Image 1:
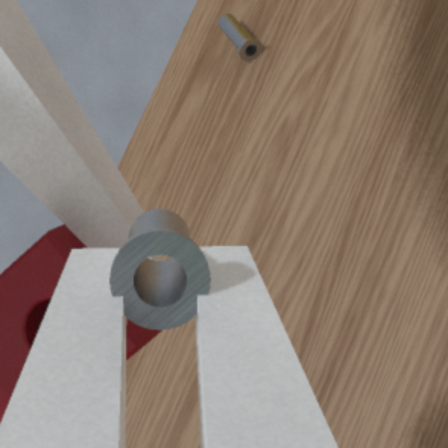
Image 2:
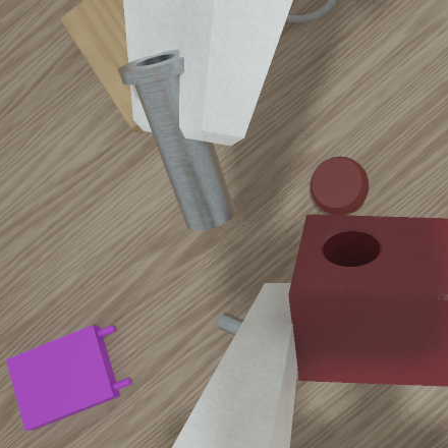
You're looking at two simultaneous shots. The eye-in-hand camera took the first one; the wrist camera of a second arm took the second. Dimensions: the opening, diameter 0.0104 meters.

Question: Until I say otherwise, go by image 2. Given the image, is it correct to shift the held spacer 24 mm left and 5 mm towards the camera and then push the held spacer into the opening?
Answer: Not yet. That move goes the wrong way. Tilt the held spacer's tail end 9.2° right and 13.8° towards the camera, pivoting on its tip. Shift the held spacer 24 mm right and 5 mm towards the camera. Then guide it straight in.
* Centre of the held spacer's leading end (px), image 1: (159, 239)
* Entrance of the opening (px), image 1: (55, 332)
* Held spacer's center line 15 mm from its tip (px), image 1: (159, 259)
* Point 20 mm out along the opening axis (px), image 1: (2, 367)
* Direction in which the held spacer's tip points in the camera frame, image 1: [0.01, -0.19, 0.98]
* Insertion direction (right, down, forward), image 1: [0.29, -0.18, 0.94]
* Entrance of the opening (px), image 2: (351, 247)
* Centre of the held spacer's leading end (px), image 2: (211, 218)
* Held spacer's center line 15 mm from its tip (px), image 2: (182, 137)
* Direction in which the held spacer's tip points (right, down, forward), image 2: [0.20, 0.85, 0.49]
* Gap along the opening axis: 5 mm
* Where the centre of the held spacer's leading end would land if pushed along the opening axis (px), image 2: (215, 243)
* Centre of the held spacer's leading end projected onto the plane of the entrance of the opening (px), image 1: (169, 233)
